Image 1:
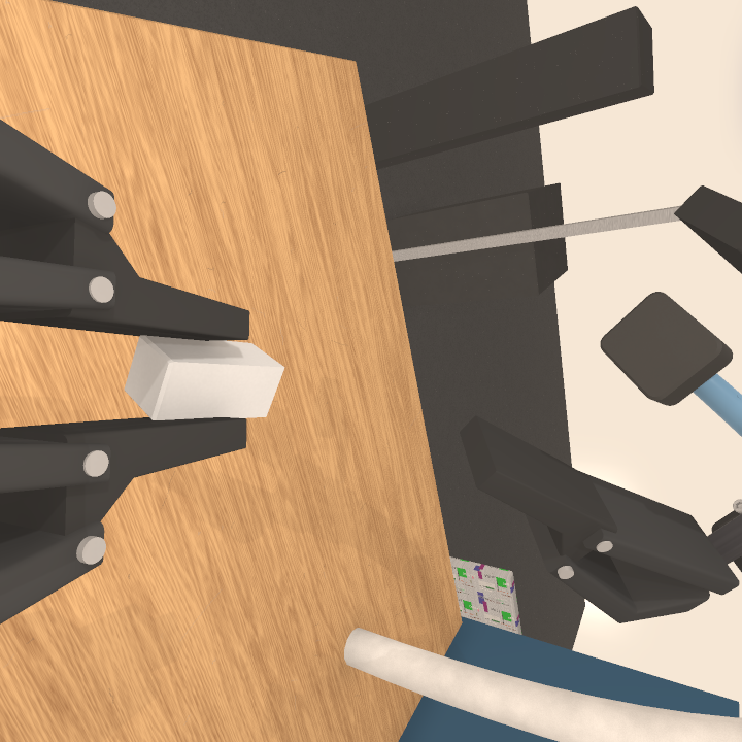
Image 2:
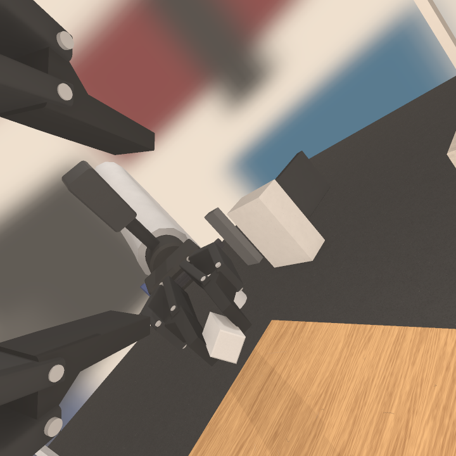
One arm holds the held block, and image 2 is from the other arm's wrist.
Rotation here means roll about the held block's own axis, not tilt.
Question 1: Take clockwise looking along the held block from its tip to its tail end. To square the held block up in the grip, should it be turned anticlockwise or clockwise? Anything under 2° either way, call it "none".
Clockwise
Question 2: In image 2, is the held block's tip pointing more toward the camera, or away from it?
Toward
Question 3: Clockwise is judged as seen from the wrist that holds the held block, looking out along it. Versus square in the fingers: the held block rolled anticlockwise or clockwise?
Clockwise
